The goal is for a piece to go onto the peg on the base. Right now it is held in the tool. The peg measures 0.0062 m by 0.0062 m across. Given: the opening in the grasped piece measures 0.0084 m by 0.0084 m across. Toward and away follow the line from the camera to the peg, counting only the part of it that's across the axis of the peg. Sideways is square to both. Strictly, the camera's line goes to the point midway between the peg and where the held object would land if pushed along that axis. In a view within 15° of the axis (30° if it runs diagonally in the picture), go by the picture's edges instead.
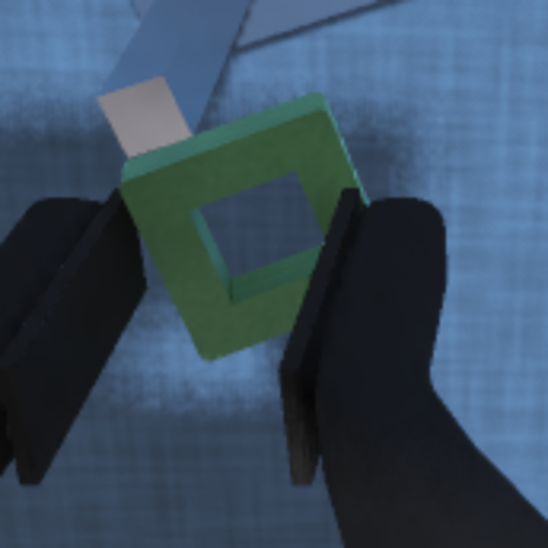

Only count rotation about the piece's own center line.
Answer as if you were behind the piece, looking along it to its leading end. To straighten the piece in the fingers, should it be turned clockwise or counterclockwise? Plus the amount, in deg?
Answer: 17° clockwise
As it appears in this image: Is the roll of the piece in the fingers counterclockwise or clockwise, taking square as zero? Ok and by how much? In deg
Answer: 17° counterclockwise
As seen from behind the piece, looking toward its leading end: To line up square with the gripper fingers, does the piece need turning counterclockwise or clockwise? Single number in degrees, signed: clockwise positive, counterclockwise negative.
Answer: 17
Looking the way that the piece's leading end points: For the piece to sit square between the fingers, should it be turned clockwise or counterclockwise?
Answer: Clockwise
